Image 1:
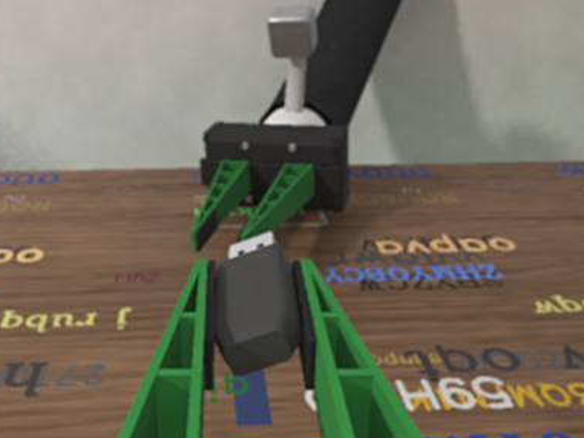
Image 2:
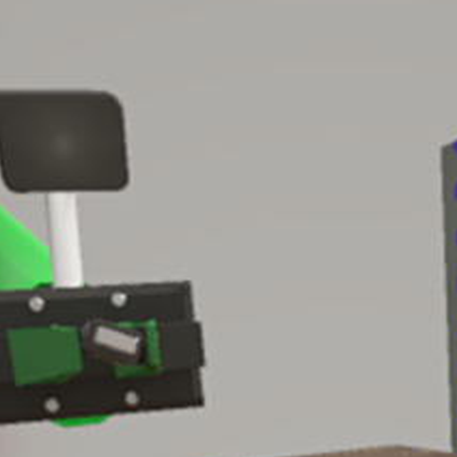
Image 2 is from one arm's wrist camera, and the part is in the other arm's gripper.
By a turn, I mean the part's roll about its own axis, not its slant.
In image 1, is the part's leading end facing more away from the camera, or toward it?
away
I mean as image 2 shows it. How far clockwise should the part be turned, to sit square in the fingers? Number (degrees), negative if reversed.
-22
